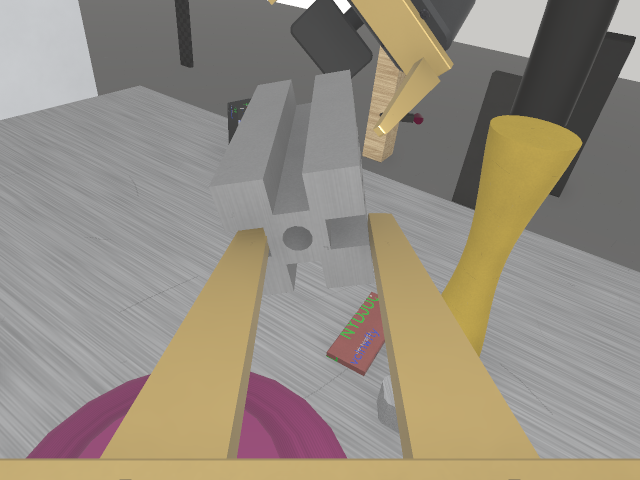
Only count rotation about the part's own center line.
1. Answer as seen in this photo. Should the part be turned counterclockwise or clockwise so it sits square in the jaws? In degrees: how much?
clockwise, 10 degrees

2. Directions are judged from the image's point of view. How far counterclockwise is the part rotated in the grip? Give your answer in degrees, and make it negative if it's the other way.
10

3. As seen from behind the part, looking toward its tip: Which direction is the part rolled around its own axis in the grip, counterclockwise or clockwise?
counterclockwise
